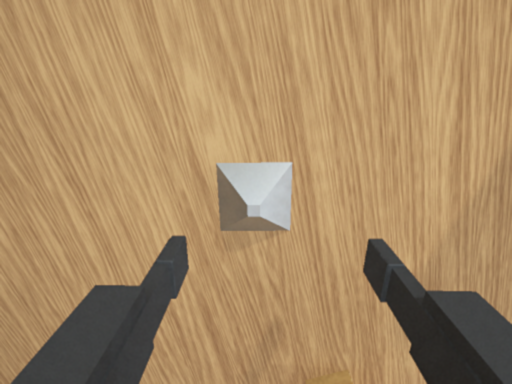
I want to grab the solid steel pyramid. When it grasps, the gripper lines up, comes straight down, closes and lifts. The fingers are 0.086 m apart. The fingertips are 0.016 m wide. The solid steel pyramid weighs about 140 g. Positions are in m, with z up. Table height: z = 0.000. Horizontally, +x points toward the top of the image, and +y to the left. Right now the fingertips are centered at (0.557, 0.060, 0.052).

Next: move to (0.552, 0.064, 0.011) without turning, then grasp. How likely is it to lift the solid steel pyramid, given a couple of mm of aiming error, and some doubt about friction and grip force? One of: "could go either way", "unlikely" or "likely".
unlikely

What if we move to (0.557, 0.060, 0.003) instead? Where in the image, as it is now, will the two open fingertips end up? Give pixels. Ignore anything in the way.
(206, 211) and (338, 213)

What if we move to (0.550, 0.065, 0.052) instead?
(179, 264) and (352, 267)

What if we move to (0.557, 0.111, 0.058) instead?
(73, 259) and (257, 262)

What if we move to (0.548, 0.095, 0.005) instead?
(152, 224) and (283, 226)
